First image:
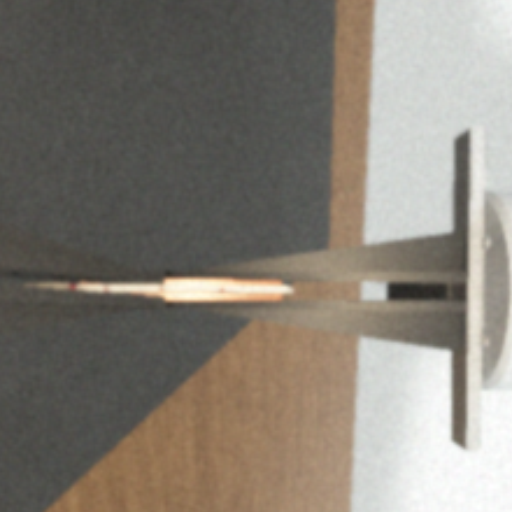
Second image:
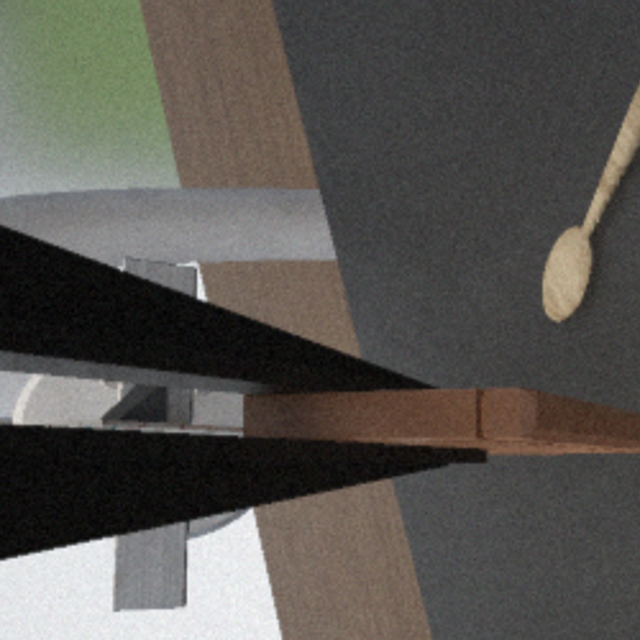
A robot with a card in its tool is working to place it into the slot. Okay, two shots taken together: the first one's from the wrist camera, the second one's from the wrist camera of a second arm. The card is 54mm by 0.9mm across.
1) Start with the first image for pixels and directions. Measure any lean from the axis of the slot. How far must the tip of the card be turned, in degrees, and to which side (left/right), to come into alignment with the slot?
15 degrees, left

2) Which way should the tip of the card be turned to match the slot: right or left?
Left

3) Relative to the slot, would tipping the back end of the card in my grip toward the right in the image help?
Yes
